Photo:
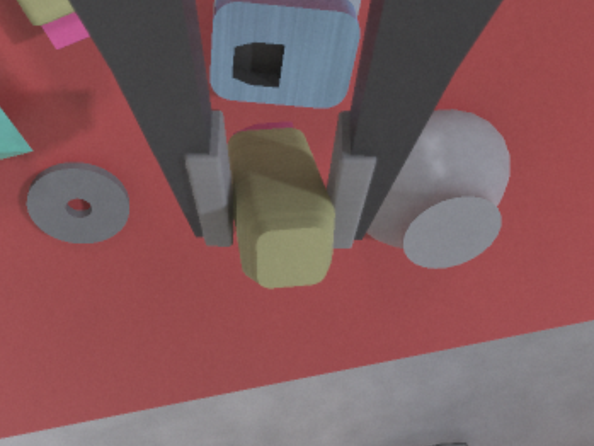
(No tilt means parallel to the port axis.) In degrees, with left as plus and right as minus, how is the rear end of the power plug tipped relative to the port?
-7°
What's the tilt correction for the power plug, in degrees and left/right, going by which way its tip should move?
7° right
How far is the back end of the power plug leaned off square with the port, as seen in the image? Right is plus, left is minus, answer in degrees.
7°
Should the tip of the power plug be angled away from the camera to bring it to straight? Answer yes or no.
no
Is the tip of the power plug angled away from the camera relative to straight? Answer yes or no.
yes
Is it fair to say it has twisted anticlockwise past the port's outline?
Yes
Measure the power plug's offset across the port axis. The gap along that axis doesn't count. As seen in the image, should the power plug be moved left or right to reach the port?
Left
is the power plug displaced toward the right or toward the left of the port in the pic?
toward the right
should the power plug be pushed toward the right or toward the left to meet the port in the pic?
toward the left
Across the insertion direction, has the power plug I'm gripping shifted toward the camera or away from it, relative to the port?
It has shifted toward the camera.
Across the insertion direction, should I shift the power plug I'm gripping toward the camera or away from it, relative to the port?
I should shift it away from the camera.
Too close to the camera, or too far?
Too close.
